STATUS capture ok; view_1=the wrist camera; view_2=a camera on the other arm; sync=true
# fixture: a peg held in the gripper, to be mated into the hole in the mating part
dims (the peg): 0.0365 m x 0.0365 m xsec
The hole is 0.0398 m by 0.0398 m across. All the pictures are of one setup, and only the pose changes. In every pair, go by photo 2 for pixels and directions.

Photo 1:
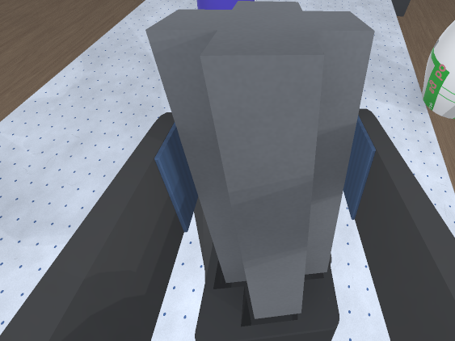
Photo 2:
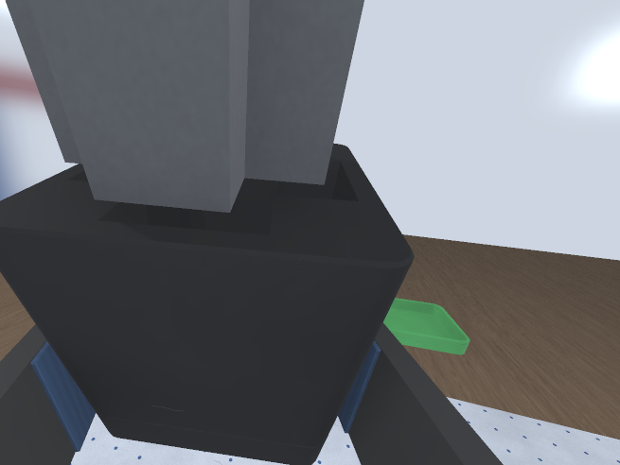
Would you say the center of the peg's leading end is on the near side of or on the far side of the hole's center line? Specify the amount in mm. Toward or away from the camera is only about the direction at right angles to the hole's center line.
1 mm to the far side
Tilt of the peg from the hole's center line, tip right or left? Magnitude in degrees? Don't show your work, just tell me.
0.8° left
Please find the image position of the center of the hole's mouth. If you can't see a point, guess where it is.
(220,169)
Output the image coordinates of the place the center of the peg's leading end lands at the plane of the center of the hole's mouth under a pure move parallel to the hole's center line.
(204,167)
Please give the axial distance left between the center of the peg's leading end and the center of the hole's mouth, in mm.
1

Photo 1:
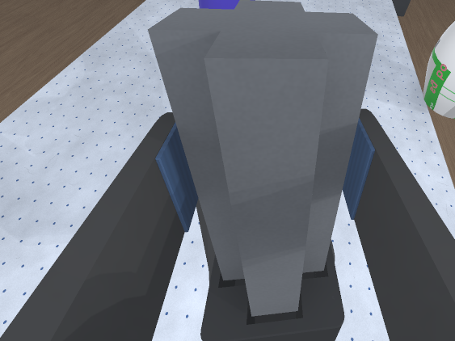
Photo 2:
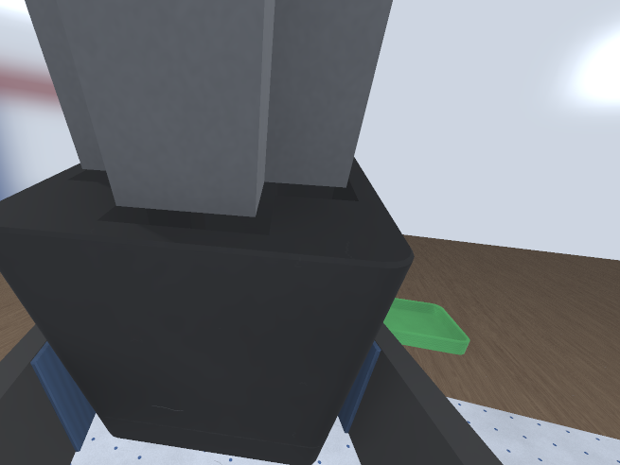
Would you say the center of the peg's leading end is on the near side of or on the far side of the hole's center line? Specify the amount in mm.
0 mm
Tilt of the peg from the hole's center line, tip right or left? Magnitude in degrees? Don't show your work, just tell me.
0.0°
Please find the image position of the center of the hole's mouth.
(220,169)
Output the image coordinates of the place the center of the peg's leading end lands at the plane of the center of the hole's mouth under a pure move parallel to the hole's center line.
(220,169)
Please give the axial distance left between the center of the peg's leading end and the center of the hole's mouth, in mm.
1
